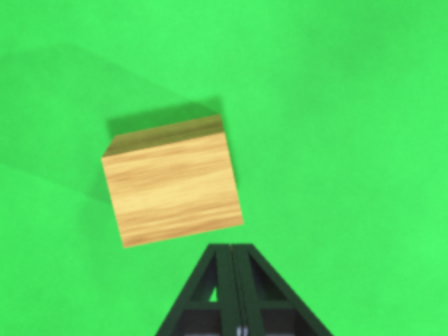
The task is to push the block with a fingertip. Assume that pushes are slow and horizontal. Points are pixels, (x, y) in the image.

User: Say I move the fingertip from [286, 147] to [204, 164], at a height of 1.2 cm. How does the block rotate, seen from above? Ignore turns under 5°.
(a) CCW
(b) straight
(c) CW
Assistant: b
